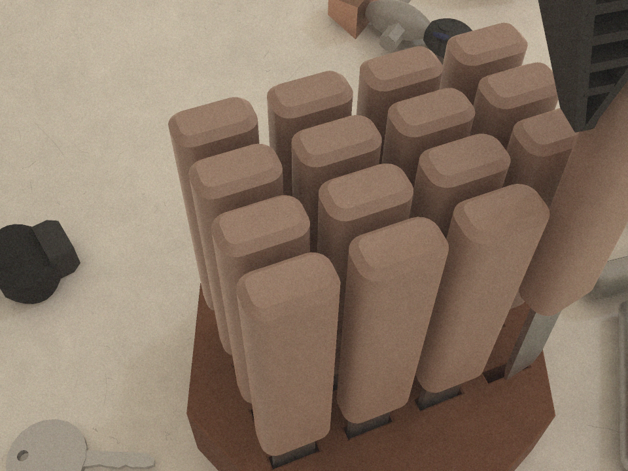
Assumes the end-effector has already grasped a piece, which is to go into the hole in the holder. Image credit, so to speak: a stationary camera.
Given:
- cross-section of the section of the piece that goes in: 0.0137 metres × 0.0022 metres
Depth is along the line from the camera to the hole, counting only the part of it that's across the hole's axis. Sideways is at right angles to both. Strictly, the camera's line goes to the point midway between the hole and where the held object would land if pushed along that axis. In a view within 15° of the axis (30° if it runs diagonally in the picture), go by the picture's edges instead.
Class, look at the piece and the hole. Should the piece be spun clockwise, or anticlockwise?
clockwise

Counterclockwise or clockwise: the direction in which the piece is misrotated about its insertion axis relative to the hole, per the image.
counterclockwise

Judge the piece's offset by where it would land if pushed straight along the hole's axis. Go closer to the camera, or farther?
Farther.

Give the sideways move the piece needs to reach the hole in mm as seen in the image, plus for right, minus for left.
-4 mm

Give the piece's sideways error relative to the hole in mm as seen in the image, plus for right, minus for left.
+4 mm

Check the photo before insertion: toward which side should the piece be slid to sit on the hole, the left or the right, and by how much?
The left, 4 mm
